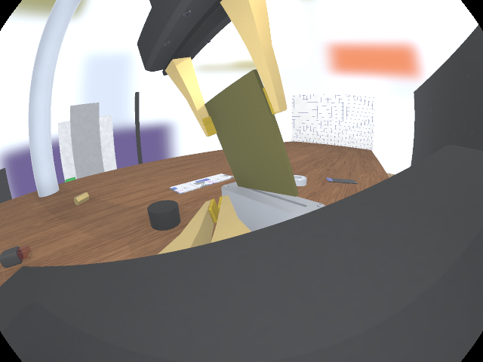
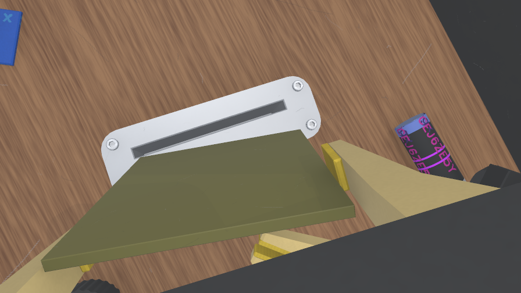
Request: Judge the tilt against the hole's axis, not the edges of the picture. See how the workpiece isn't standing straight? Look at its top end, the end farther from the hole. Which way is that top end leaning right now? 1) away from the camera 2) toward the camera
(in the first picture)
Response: 2
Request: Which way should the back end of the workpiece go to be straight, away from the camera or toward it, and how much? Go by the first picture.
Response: Away from the camera, 6 degrees.
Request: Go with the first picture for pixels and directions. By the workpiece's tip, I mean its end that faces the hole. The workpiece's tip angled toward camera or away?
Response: away
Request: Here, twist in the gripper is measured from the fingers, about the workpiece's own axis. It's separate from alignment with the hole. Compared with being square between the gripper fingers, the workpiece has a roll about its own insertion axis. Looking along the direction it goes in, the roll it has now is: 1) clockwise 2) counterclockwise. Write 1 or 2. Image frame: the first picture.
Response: 1
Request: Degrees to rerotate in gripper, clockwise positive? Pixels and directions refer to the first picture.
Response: -8°
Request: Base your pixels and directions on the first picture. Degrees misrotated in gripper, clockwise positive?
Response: +8°
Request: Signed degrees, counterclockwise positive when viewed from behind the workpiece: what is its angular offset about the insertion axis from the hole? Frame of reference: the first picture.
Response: -8
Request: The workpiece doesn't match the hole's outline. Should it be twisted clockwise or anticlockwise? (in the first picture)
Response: anticlockwise
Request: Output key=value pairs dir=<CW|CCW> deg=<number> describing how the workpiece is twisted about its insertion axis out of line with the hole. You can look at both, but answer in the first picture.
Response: dir=CW deg=8
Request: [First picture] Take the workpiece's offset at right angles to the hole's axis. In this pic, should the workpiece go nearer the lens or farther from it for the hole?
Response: Farther
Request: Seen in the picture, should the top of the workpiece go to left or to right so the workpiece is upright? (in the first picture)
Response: right
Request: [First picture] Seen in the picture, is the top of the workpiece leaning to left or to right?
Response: left
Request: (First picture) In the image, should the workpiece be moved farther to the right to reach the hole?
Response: Yes
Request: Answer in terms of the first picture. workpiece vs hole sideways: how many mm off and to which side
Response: 5.1 mm, left
